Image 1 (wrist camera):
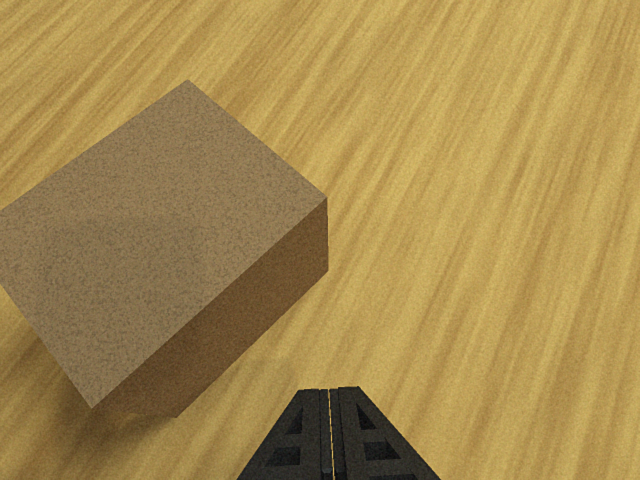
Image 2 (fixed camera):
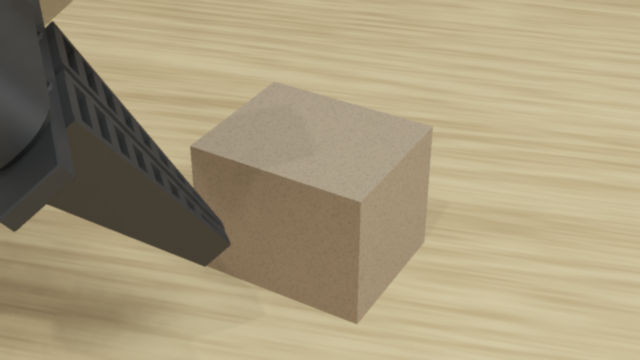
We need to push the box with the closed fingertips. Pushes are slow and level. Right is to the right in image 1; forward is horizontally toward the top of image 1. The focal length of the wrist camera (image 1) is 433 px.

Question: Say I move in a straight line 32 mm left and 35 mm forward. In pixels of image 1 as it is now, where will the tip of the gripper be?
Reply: (210, 272)

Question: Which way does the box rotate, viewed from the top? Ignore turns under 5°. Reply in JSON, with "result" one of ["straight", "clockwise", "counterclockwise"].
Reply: {"result": "straight"}
